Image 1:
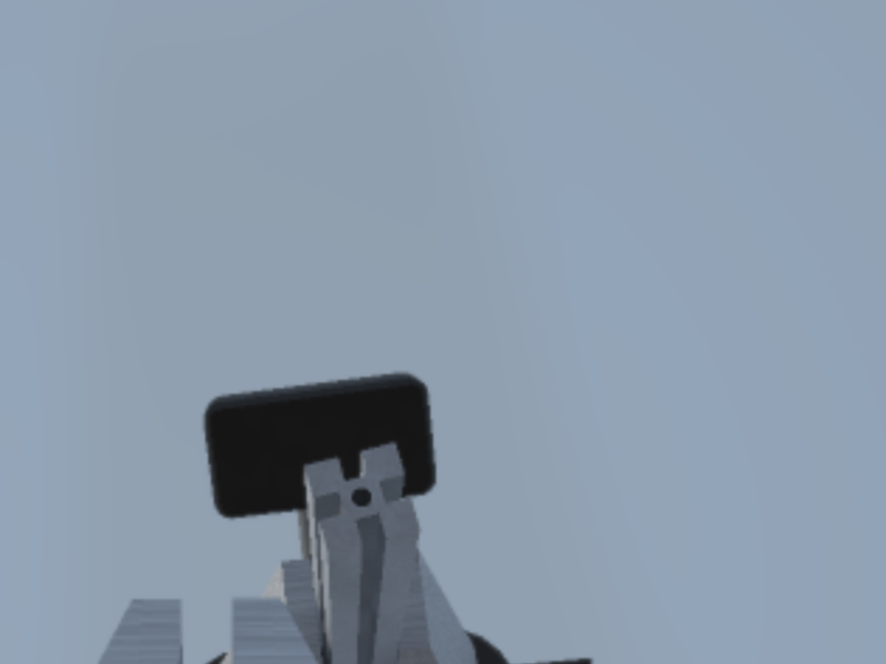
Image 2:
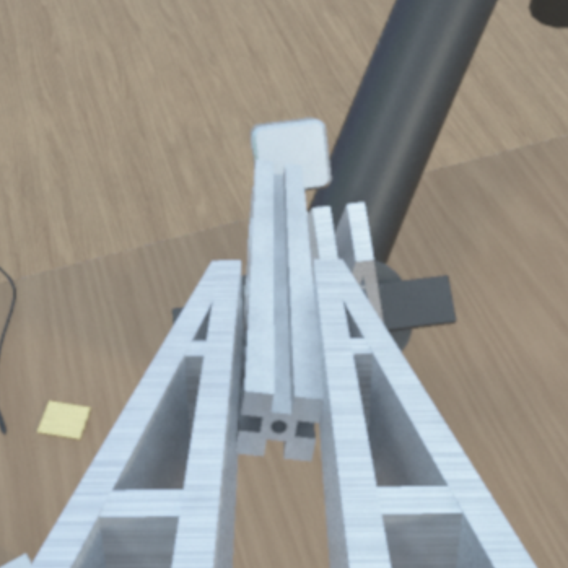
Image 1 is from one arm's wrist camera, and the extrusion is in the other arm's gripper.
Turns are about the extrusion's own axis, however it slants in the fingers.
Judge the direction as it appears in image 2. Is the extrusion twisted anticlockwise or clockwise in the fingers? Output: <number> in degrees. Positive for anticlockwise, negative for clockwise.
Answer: -8.5

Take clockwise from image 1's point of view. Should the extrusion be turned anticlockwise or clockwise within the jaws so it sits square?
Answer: Clockwise

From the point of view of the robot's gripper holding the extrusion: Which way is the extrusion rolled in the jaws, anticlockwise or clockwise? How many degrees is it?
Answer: 8.5 degrees clockwise

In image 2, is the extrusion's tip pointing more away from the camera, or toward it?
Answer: Away

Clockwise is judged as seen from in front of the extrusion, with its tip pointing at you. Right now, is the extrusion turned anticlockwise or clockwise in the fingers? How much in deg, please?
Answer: 8.5 degrees anticlockwise
